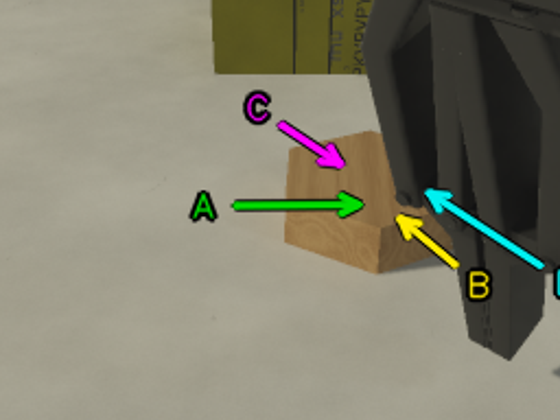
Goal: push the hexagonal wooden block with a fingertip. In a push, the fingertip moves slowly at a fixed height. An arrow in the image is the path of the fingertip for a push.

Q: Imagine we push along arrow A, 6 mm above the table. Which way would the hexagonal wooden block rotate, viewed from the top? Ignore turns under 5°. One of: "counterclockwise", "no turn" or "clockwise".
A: no turn
